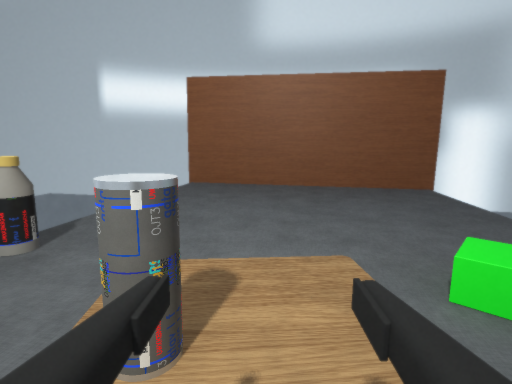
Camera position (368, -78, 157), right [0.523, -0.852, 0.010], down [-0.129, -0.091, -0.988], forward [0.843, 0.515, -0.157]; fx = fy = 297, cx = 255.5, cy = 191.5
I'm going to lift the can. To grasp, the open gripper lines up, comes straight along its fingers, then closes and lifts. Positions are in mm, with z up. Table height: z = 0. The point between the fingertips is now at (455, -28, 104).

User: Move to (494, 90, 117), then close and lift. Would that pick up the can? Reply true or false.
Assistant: true

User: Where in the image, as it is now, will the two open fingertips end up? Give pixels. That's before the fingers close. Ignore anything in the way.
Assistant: (89, 203) and (187, 204)
